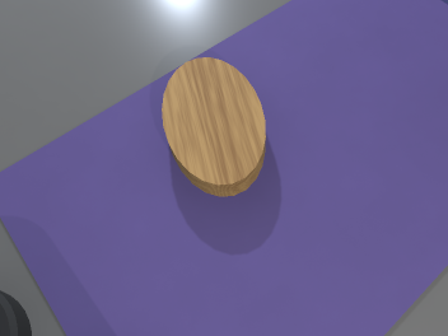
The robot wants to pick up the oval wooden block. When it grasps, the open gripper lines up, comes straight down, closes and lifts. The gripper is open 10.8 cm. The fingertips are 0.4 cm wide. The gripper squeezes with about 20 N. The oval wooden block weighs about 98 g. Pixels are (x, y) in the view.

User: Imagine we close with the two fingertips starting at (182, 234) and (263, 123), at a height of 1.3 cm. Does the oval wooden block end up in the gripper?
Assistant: No.
